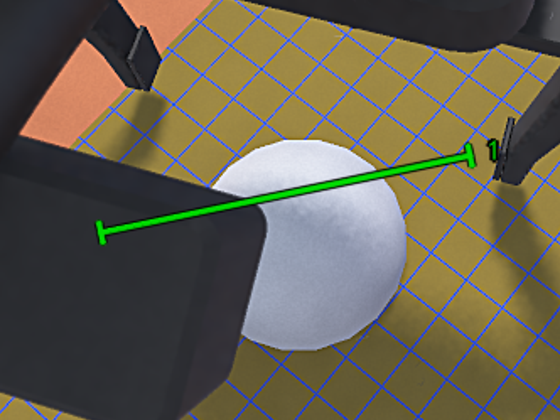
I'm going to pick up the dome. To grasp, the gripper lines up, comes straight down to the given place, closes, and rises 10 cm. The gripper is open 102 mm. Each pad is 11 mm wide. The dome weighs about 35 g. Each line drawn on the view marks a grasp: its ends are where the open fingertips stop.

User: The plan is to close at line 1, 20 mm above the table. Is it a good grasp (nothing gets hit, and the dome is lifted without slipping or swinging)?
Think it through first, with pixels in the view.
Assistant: Open fingertips: (100, 232) and (470, 155)
Way in: clear.
The fingers overlap it by 10 mm from their tips.
They meet a corner or a slope.
That's too steep for friction to hold.
Answer: No.
